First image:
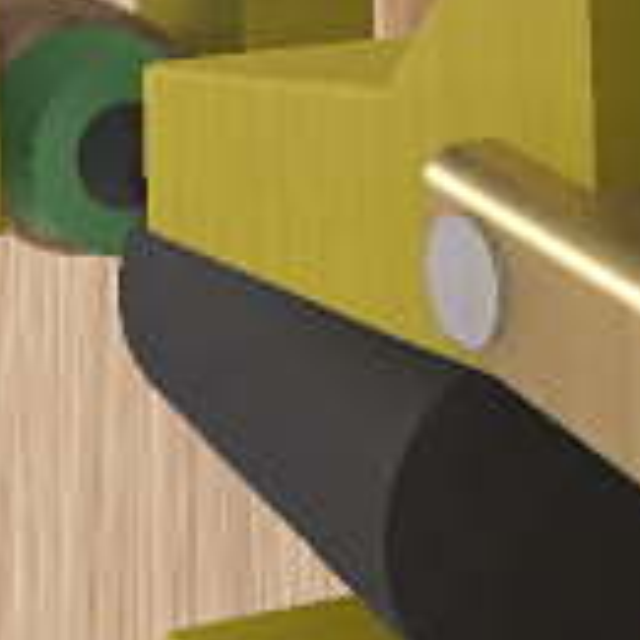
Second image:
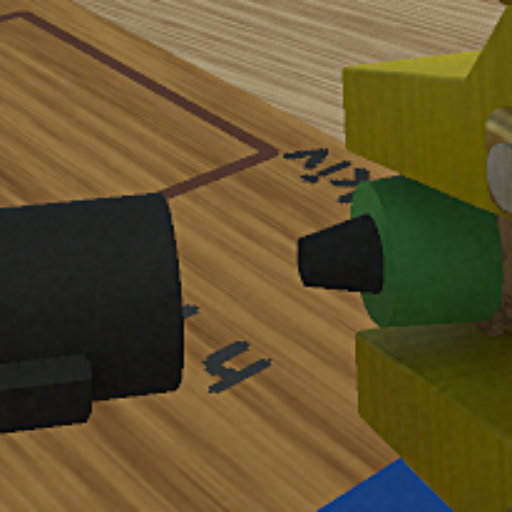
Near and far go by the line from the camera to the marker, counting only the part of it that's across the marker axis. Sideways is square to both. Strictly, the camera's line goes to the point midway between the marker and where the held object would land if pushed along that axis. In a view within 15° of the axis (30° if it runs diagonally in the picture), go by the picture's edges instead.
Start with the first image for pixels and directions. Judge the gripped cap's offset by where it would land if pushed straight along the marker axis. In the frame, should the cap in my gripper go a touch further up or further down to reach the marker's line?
up
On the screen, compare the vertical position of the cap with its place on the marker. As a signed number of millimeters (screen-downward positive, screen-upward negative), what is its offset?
+3.7 mm
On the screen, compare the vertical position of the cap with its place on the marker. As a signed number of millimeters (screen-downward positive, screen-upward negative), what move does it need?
-3.7 mm
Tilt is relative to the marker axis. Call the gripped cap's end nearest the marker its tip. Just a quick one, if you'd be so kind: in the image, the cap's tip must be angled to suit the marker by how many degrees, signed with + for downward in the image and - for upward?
+2°
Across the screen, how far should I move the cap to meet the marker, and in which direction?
2.2 mm to the left
